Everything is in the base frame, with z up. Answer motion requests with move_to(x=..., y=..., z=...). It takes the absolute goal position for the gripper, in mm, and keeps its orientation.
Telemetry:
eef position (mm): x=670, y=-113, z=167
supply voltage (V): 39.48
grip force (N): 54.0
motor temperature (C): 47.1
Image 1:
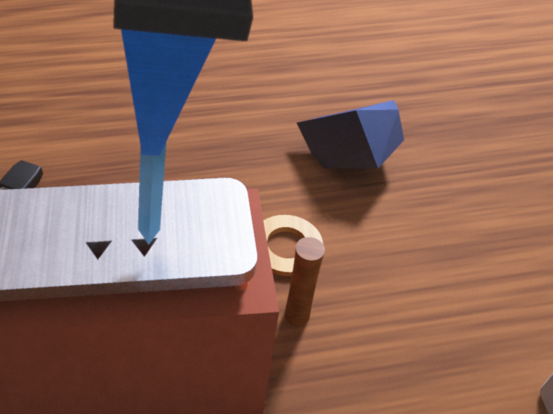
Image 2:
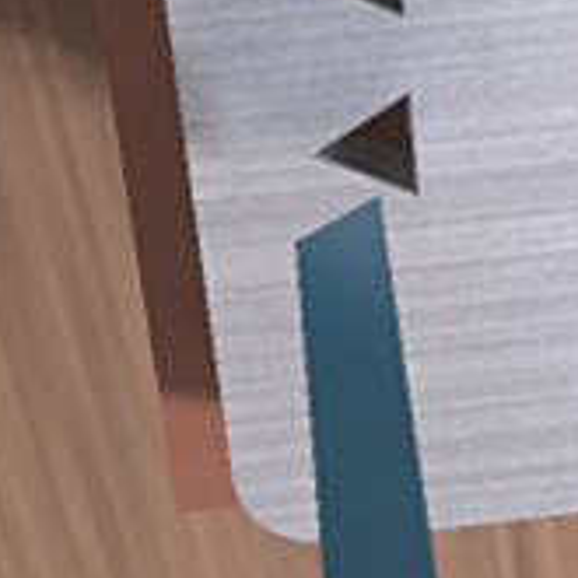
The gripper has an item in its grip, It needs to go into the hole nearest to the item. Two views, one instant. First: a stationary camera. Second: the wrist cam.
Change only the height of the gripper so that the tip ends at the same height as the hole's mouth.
move_to(x=670, y=-113, z=157)
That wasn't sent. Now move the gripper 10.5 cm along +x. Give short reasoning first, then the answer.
Now at x=670, y=-113, z=167
Move by x=105, y=0, z=0
x: 670 + 105 = 775
y: -113 + 0 = -113
z: 167 + 0 = 167
=> move_to(x=775, y=-113, z=167)
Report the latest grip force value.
54.0 N
